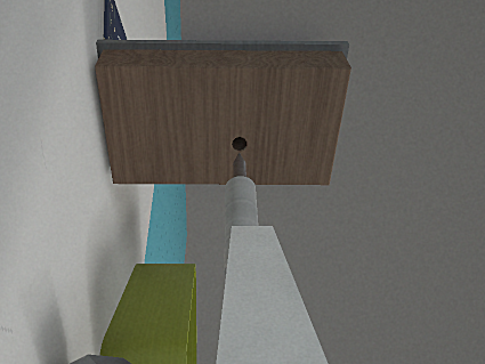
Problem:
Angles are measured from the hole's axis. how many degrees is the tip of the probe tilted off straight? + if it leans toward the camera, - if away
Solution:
+2°
